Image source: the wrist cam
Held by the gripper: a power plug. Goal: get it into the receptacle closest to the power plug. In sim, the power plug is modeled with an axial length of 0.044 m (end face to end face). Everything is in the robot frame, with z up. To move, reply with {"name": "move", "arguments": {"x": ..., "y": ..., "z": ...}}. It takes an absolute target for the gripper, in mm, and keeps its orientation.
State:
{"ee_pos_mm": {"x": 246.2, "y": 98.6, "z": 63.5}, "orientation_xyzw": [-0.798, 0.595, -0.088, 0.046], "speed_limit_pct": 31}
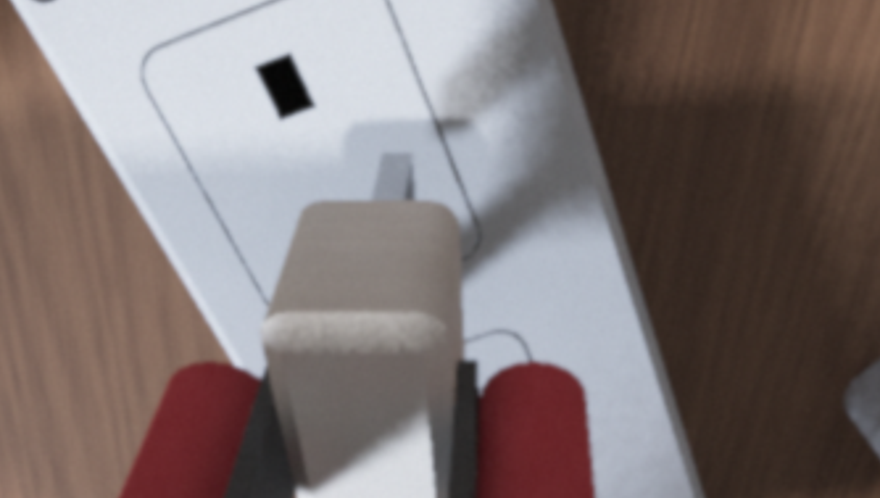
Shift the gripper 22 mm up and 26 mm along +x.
{"name": "move", "arguments": {"x": 272.2, "y": 98.6, "z": 85.5}}
